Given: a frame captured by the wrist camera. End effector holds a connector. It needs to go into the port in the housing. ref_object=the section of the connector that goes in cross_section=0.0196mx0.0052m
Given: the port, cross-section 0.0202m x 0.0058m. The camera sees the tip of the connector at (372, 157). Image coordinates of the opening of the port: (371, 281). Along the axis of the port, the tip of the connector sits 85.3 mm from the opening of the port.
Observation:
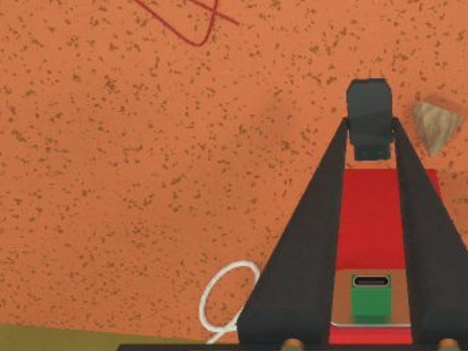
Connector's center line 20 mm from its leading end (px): (370, 125)
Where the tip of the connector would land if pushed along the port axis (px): (372, 277)
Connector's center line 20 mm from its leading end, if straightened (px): (372, 125)
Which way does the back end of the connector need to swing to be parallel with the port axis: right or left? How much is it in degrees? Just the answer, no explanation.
2.8° right
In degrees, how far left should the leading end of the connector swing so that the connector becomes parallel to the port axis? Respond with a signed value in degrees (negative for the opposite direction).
2.8
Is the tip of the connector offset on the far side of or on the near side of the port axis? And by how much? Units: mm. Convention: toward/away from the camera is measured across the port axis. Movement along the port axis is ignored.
2 mm to the far side
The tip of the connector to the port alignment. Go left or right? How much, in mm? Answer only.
1 mm left
